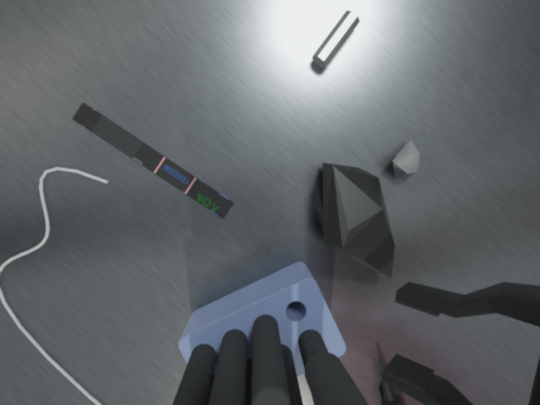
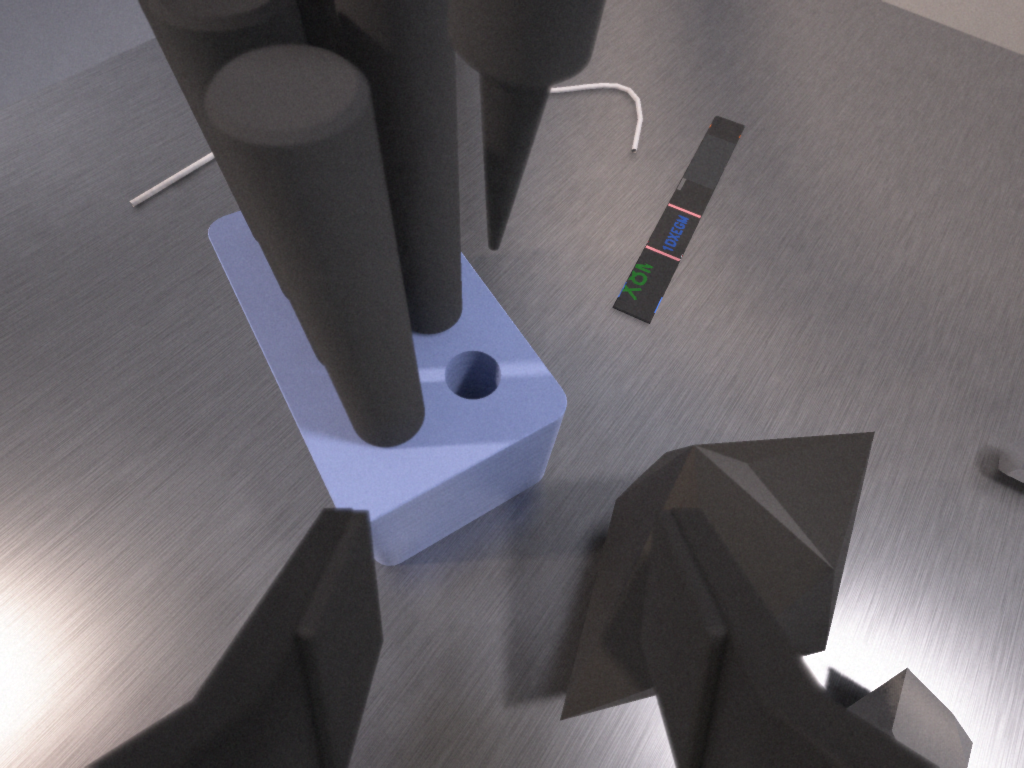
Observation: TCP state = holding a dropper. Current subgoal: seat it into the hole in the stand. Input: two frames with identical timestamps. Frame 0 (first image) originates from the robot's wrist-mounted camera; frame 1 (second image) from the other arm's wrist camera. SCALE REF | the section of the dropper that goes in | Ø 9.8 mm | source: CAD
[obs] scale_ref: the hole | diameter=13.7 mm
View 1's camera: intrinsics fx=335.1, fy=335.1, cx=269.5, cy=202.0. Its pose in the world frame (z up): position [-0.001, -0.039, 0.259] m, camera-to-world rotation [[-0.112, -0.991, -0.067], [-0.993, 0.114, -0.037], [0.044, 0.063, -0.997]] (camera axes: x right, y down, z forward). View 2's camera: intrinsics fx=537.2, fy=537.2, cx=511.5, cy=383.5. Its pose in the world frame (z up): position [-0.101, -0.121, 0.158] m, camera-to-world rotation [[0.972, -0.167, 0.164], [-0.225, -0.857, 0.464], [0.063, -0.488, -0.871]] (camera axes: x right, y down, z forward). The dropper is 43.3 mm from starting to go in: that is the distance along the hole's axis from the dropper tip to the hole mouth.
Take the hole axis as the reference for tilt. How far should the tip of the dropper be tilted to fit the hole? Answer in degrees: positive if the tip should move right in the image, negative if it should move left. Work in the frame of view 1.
+4°
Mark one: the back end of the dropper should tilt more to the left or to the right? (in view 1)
left
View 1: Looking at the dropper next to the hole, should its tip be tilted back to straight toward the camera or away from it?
Its tip should be tilted back toward the camera.
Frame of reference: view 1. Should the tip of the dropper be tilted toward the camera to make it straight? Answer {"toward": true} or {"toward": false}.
{"toward": true}
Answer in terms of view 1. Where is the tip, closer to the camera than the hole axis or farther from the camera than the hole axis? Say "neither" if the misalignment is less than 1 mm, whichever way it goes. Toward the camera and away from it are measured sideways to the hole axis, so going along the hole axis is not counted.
Closer
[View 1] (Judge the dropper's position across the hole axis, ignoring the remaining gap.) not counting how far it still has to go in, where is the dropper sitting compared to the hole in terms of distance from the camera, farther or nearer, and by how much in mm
nearer, 3.5 mm
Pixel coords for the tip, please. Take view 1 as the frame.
(305, 336)
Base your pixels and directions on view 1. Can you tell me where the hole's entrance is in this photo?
(296, 311)
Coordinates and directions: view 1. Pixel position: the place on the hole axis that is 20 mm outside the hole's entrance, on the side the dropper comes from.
(300, 324)
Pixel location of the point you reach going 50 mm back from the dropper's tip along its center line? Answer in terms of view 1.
(334, 391)
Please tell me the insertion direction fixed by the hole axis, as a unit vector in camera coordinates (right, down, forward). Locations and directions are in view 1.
[-0.04, -0.06, 1.00]
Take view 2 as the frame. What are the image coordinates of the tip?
(493, 246)
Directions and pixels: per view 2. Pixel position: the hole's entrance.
(473, 374)
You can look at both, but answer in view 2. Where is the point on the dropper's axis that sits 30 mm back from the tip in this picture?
(515, 83)
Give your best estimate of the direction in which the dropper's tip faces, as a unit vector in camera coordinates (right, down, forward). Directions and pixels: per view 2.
[-0.12, 0.44, 0.89]
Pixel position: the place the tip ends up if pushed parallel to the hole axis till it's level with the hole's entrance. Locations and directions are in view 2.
(487, 373)
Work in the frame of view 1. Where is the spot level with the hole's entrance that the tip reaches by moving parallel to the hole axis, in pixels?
(295, 306)
